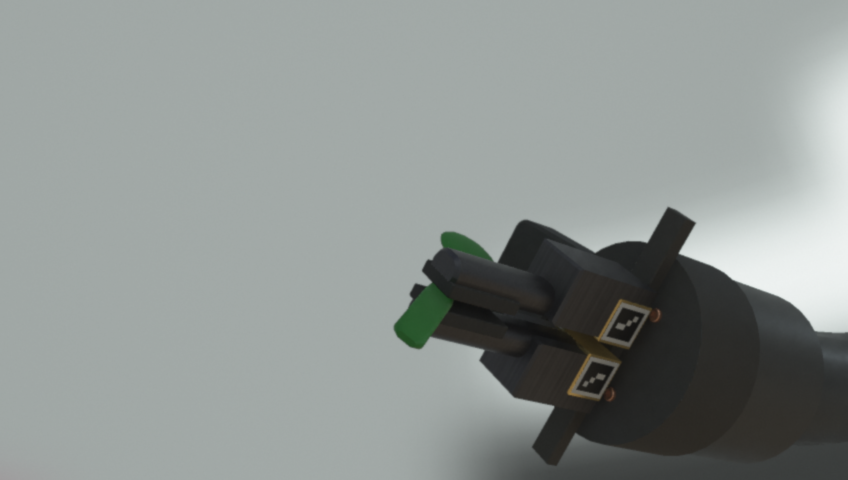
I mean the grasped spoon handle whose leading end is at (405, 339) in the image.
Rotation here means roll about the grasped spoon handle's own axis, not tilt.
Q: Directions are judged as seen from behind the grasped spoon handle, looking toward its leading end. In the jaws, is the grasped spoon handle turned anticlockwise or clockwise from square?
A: Anticlockwise
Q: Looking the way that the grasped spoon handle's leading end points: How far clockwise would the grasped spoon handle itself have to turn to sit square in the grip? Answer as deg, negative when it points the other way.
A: 11
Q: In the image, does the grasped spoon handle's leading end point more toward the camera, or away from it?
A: Toward
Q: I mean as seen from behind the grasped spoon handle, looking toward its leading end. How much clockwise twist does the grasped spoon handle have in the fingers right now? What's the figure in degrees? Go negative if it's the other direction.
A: -11
